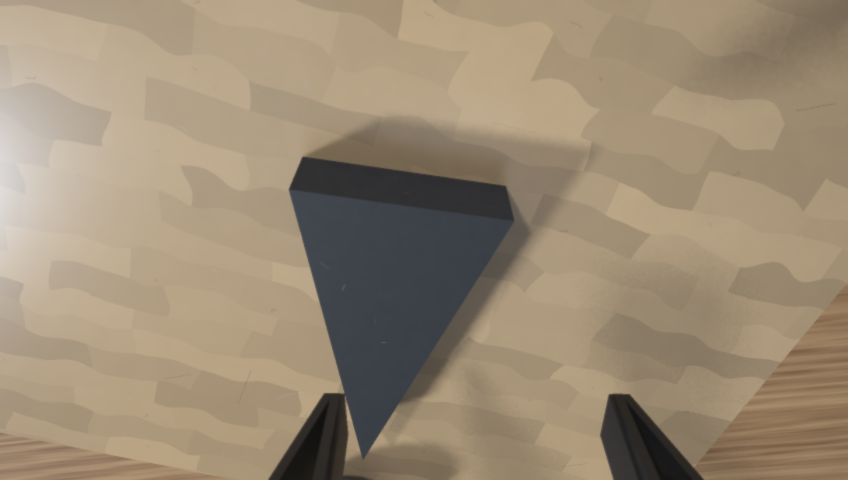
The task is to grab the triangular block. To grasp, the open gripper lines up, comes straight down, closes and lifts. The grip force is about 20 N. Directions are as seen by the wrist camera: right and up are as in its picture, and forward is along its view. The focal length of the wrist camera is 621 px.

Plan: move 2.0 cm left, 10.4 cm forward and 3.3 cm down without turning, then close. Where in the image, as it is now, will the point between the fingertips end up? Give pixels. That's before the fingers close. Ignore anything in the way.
(398, 423)

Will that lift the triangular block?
Yes

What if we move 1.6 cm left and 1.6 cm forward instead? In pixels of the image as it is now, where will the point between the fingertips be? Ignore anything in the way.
(398, 395)

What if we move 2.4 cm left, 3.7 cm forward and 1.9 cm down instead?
(374, 447)

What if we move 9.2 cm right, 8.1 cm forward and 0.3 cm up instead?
(729, 338)

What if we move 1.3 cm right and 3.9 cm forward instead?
(510, 373)

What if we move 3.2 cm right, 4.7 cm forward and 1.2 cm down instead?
(575, 410)
